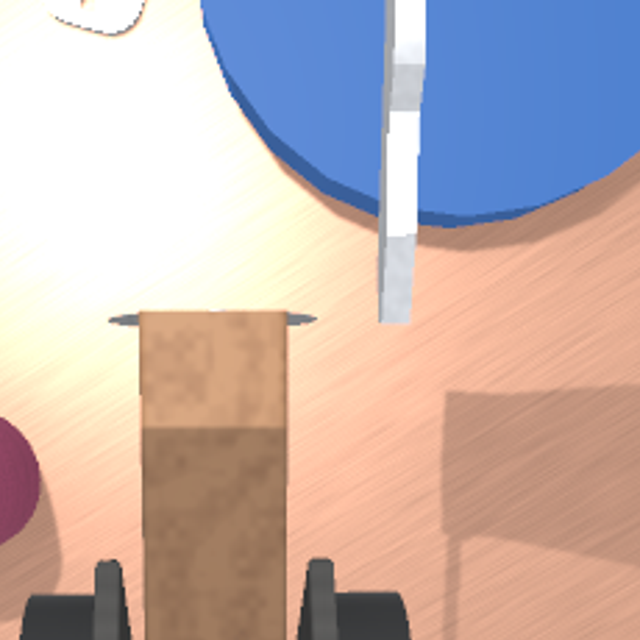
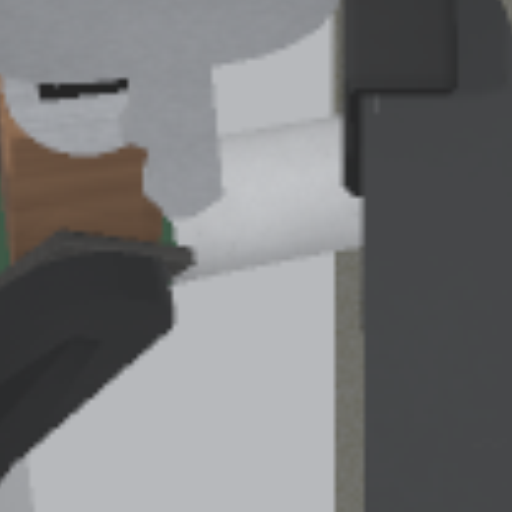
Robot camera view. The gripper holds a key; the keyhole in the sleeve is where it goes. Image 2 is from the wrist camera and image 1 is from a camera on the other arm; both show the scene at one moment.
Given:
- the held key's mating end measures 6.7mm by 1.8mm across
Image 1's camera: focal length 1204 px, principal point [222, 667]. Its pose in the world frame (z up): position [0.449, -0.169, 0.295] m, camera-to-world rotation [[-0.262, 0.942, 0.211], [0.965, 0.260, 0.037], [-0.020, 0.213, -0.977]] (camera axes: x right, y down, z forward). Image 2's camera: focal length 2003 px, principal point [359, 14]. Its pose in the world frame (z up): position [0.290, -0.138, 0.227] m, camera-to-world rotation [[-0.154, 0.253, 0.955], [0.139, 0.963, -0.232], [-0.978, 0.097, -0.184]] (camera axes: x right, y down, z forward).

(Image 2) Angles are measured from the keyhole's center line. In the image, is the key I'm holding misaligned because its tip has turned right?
Yes
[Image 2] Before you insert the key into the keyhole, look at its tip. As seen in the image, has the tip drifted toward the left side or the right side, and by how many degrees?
The right side, 6.4 degrees
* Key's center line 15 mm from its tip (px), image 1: [403, 68]
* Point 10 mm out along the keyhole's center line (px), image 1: [211, 144]
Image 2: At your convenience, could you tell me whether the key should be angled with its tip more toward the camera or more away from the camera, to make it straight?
Toward
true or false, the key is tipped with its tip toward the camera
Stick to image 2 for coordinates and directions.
false
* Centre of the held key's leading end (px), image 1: [394, 323]
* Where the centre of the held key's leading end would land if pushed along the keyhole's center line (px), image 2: [179, 209]
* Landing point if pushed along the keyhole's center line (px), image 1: [394, 327]
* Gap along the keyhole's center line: 0.3 mm
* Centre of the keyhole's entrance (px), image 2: [84, 82]
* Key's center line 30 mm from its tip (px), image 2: [152, 15]
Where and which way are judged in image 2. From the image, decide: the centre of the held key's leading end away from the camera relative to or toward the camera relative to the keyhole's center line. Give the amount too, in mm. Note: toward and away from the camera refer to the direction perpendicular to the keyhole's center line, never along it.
Toward, 10.3 mm
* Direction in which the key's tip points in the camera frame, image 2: [-0.02, 0.49, 0.87]
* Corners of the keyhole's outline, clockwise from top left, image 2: [35, 74], [129, 62], [134, 90], [39, 102]
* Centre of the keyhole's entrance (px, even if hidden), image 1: [212, 320]
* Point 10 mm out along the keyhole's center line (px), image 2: [87, 17]
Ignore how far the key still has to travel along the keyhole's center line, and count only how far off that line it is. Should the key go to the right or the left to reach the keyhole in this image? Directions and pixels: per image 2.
The left
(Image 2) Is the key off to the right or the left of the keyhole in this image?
The right
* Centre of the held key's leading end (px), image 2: [180, 208]
